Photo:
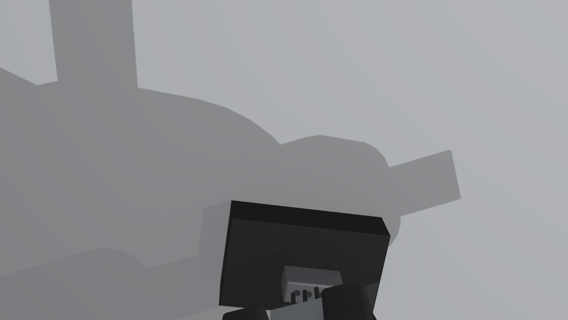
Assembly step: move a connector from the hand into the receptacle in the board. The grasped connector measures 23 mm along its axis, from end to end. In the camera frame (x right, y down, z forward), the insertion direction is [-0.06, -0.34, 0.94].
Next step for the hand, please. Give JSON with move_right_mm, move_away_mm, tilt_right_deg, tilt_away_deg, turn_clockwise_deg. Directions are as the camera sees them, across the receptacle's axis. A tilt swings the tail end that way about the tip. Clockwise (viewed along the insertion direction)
{"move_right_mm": 3.0, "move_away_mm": 2.6, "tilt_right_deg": 4, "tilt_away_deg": 0, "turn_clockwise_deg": 25}
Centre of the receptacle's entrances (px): [313, 295]
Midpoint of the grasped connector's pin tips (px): [298, 293]
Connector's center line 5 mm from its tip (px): [299, 306]
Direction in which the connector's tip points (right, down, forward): [0.00, -0.35, 0.94]
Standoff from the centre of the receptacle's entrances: 2.2 mm
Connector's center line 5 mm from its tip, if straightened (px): [301, 306]
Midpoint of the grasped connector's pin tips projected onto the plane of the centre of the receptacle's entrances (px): [298, 287]
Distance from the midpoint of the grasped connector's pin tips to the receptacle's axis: 4.0 mm
